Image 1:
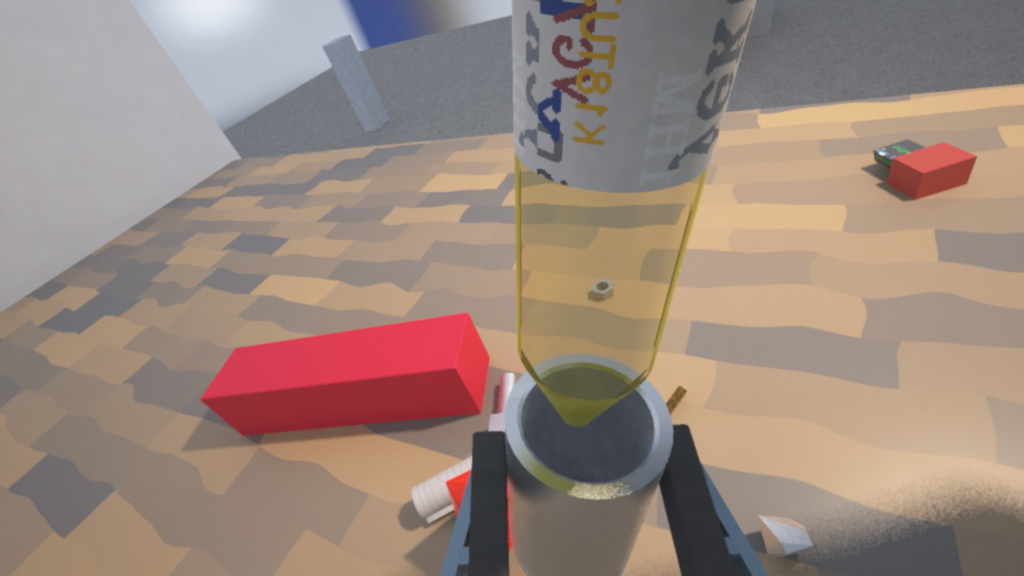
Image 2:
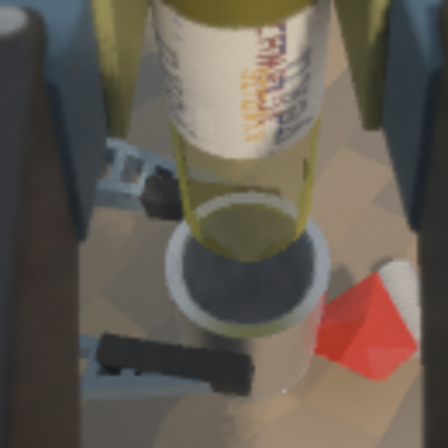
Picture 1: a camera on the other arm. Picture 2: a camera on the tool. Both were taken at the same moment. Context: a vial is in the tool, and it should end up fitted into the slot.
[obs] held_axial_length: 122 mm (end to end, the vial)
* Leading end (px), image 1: (576, 414)
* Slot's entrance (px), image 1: (587, 416)
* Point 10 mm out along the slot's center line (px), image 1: (591, 388)
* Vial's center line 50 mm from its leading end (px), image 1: (601, 213)
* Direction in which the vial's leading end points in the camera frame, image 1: [0.02, 0.76, 0.65]
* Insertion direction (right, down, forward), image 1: [0.02, 0.76, 0.65]
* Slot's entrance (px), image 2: (247, 262)
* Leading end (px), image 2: (248, 249)
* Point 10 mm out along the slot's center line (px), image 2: (247, 243)
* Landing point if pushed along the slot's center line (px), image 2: (248, 252)
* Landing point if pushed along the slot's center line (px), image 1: (575, 418)

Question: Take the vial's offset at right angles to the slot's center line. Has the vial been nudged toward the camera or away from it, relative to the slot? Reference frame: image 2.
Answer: Away from it

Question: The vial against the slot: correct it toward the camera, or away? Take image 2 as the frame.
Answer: toward the camera

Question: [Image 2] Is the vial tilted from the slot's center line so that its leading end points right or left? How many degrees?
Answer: 0°
